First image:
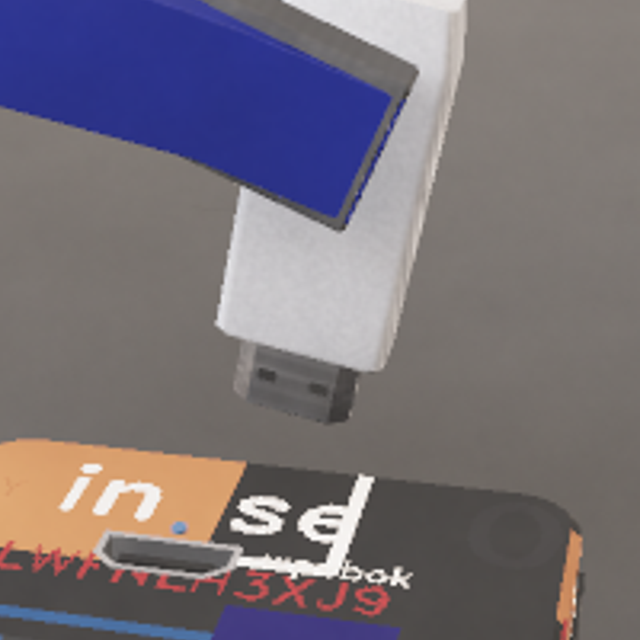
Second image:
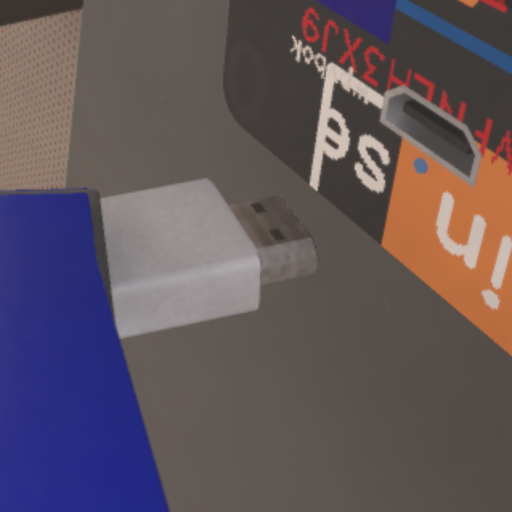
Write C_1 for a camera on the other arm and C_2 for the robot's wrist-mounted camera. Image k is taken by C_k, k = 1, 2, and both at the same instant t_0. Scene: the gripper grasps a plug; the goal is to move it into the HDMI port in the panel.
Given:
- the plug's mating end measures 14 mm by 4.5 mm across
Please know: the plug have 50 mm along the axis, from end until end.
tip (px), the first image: [290, 405]
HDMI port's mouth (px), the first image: [165, 555]
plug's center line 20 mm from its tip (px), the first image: [323, 251]
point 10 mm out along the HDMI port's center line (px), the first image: [160, 480]
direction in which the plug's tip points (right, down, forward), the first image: [-0.18, 0.83, 0.53]
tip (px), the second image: [295, 228]
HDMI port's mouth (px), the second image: [429, 129]
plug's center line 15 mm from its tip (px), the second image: [192, 249]
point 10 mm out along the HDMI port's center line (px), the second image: [364, 148]
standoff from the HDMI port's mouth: 1.0 cm
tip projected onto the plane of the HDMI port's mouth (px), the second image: [354, 209]
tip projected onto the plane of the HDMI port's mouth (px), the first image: [291, 476]
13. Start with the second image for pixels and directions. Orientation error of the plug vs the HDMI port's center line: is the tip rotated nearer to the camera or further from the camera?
nearer
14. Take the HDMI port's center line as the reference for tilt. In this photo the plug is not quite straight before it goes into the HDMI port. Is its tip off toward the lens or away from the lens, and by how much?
Toward the lens, 10°
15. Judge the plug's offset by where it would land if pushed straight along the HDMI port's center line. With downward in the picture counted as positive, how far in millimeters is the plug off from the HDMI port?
+7 mm
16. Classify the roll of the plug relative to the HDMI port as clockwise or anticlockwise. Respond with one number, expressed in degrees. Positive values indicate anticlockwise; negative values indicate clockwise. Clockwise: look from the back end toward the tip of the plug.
0
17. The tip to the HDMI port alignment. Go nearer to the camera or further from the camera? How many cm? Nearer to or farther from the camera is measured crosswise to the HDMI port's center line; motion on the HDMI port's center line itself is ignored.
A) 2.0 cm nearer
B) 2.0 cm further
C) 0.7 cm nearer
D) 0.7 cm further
A
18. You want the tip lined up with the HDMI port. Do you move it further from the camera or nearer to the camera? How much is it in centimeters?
2.0 cm nearer
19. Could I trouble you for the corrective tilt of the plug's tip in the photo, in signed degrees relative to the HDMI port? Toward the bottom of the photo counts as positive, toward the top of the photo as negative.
-5°
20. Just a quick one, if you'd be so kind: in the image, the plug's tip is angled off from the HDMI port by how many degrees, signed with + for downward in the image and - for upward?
+5°
